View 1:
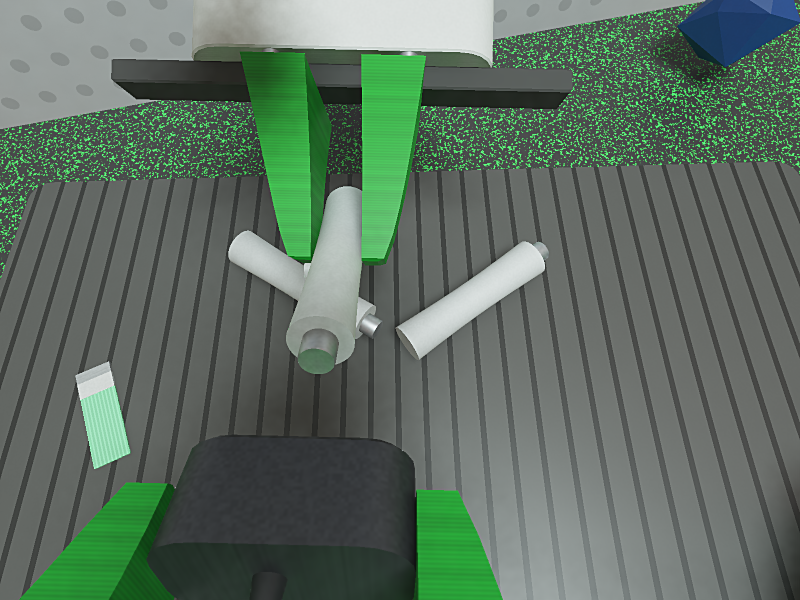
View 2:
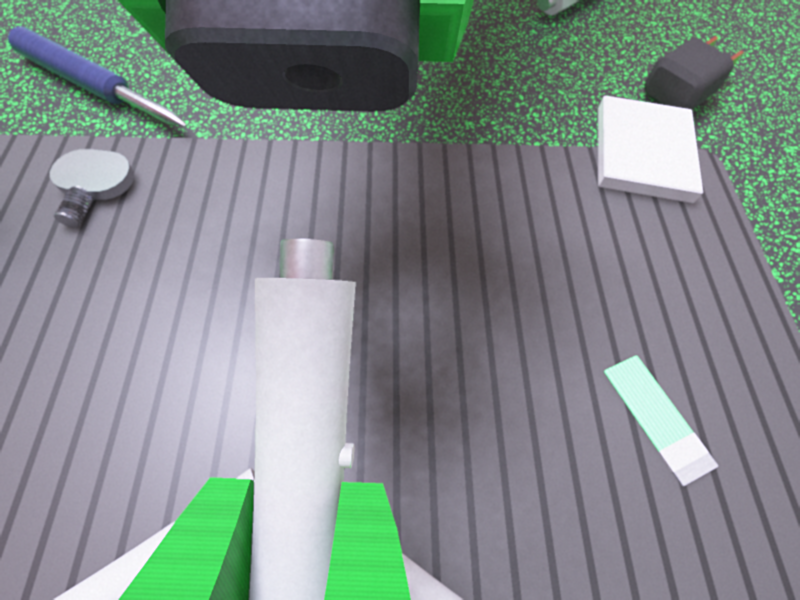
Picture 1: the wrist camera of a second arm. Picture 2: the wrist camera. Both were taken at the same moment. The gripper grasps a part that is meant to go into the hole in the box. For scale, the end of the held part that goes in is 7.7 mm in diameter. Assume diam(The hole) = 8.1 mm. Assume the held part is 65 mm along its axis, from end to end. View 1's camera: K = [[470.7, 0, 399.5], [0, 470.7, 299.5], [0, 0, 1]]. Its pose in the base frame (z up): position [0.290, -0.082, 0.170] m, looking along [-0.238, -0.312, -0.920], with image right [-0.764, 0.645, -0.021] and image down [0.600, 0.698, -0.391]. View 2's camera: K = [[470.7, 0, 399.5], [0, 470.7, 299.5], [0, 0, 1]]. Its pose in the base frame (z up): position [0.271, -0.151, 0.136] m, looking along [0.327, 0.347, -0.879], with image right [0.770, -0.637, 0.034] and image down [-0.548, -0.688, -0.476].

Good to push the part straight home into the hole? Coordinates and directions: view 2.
Yes. It's lined up and straight, so guide it straight in.
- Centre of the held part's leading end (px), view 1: (316, 361)
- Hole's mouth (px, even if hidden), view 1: (293, 470)
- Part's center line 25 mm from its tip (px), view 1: (332, 286)
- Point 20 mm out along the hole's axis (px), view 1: (313, 375)
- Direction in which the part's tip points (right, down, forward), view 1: [-0.02, 0.62, -0.78]
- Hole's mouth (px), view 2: (312, 79)
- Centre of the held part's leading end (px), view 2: (307, 242)
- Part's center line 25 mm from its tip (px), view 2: (302, 413)
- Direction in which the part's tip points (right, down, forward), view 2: [0.03, -1.00, 0.00]
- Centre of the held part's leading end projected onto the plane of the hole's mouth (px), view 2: (312, 79)
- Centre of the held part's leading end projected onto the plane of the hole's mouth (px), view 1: (293, 470)

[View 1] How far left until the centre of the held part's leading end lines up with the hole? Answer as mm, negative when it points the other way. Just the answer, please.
0.0
